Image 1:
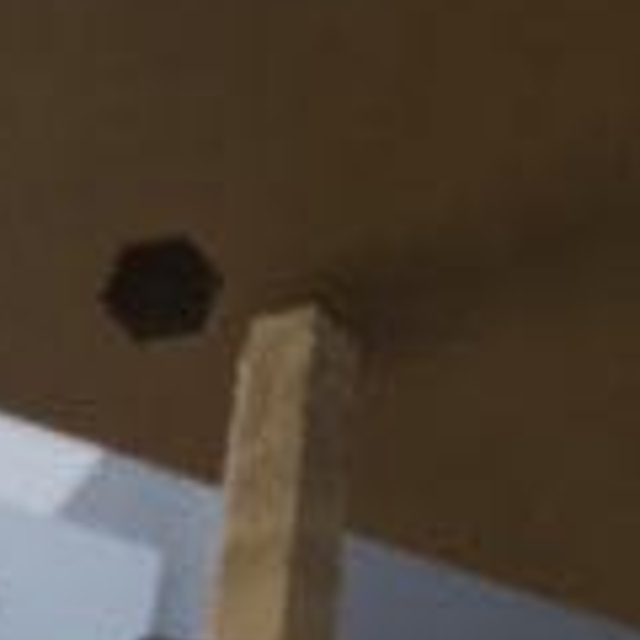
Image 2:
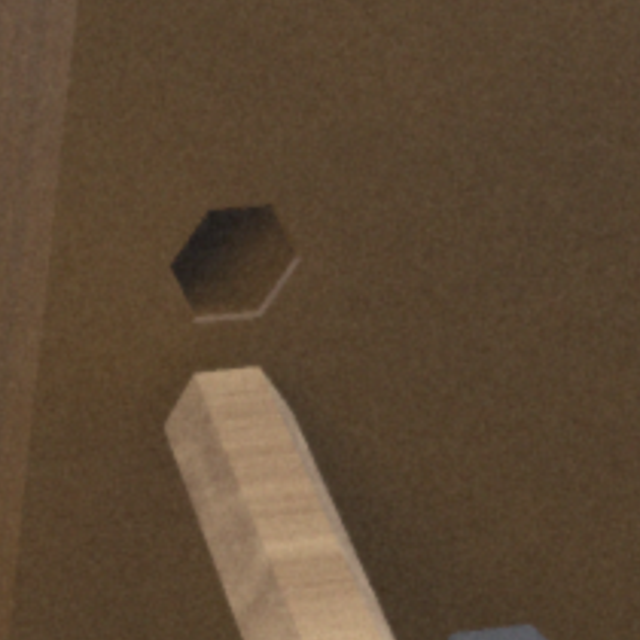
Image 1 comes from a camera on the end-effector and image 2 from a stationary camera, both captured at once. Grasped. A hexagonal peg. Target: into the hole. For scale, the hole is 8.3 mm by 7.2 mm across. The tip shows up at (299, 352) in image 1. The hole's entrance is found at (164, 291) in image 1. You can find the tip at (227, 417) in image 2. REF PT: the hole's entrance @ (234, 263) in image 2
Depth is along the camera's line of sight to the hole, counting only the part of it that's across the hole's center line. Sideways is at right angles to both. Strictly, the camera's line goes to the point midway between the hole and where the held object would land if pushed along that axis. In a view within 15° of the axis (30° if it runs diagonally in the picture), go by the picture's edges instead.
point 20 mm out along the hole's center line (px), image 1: (154, 440)
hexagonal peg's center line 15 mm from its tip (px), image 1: (283, 504)
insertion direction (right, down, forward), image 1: [-0.10, -0.25, 0.96]
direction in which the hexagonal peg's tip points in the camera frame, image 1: [0.00, -0.42, 0.91]
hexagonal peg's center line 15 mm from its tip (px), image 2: (280, 547)
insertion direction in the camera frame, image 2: [-0.30, -0.37, 0.88]
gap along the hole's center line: 1.8 mm
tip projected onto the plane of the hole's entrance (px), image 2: (215, 402)
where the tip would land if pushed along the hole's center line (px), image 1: (299, 340)

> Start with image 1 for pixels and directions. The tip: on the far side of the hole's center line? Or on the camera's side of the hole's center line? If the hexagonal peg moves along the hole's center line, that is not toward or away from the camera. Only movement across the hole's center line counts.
far side

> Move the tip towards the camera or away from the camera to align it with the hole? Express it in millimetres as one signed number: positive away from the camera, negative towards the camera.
-3.6

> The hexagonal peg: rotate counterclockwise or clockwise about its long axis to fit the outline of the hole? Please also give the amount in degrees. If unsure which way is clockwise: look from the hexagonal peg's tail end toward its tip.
8° clockwise

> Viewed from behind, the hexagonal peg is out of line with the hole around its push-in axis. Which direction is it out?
Counterclockwise

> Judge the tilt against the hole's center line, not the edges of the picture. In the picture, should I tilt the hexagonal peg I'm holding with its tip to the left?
Yes

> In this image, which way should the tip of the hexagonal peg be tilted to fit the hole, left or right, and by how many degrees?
Left, 5 degrees

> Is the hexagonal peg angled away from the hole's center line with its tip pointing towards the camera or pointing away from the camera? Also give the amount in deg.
10° towards

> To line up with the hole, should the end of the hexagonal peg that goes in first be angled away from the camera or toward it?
away

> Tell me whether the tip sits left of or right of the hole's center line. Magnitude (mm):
8.8 mm right

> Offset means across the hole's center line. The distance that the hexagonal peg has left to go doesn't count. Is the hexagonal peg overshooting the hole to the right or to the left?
right
